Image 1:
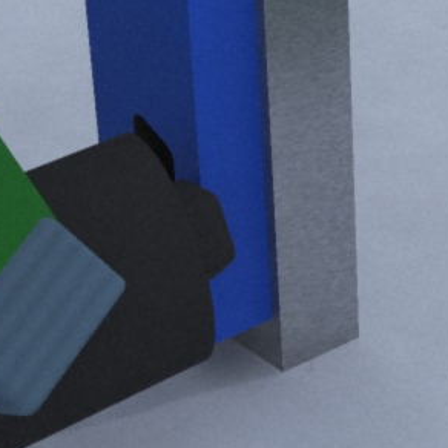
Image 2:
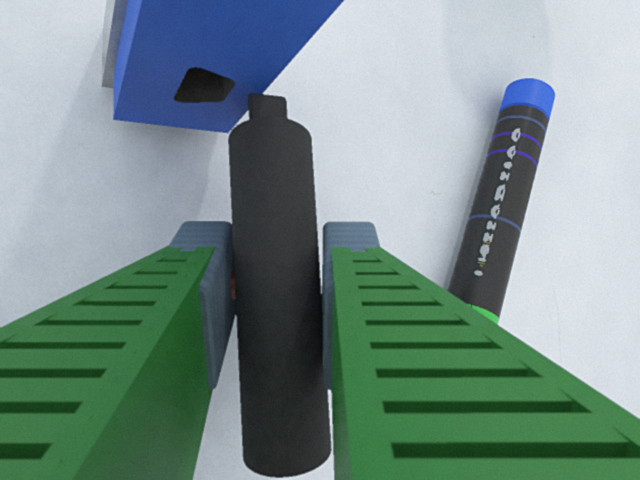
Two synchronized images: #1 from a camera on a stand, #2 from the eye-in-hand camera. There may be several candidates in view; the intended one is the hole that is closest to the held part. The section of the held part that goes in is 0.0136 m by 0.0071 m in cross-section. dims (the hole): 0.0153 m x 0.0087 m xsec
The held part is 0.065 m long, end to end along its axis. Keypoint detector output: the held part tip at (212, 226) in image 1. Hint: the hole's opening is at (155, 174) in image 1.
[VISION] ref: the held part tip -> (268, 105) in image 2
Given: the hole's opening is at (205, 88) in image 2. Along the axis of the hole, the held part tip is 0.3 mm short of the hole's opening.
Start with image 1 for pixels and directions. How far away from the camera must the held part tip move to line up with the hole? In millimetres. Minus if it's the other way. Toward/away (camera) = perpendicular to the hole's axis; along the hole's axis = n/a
+9.8
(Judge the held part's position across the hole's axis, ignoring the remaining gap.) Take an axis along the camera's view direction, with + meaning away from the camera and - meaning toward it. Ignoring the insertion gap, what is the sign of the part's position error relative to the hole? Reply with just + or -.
-
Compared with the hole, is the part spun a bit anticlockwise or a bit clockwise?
anticlockwise
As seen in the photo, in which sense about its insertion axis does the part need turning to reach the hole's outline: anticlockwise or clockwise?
clockwise
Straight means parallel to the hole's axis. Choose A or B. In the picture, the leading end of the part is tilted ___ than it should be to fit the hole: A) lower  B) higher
B
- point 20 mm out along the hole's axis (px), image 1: (24, 223)
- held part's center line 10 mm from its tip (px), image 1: (149, 254)
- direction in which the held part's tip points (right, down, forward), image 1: [0.75, -0.32, 0.57]
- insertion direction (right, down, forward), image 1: [0.77, -0.30, 0.56]
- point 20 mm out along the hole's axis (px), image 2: (206, 197)
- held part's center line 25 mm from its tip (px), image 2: (275, 232)
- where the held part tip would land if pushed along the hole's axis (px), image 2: (268, 103)
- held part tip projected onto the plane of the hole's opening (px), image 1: (215, 225)
